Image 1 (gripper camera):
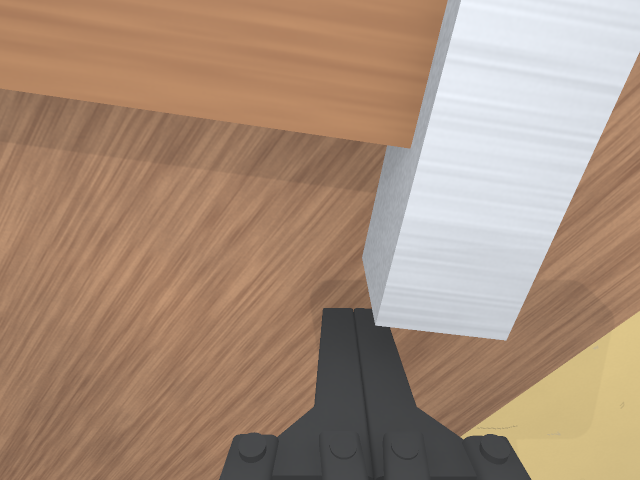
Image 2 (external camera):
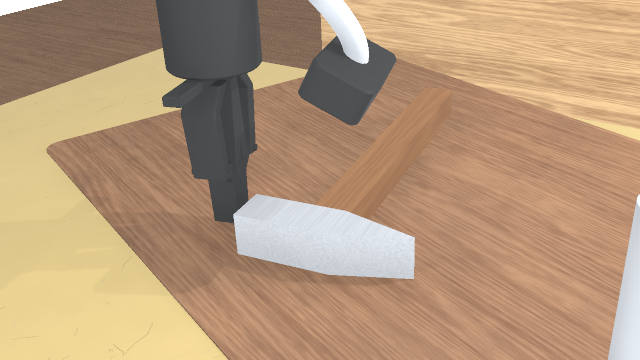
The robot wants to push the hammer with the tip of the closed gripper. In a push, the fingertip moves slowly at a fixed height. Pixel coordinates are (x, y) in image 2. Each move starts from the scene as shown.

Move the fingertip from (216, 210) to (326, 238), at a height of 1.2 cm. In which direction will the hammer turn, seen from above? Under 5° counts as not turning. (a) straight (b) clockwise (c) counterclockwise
c

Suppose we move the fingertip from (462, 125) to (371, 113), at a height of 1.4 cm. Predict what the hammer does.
It slides, and turns counterclockwise by about 20° (seen from above).

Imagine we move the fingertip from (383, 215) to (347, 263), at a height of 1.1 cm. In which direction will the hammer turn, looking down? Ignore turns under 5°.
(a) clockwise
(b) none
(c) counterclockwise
a

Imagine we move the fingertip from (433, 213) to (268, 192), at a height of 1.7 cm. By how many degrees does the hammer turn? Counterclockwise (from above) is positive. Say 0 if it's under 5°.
64

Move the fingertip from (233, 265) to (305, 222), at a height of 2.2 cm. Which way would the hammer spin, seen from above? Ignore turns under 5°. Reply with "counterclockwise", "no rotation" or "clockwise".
no rotation

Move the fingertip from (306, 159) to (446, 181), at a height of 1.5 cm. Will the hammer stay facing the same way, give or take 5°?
No.

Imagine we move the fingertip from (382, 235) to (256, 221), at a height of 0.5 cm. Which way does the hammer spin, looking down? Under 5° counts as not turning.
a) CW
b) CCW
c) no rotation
b

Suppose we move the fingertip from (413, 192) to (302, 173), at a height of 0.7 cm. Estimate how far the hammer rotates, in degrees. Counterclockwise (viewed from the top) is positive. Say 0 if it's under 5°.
46

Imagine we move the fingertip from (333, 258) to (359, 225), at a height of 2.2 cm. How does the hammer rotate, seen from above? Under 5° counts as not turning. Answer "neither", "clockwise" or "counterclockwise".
counterclockwise

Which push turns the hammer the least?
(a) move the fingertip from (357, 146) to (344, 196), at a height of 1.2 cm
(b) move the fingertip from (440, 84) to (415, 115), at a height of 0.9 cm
(b)
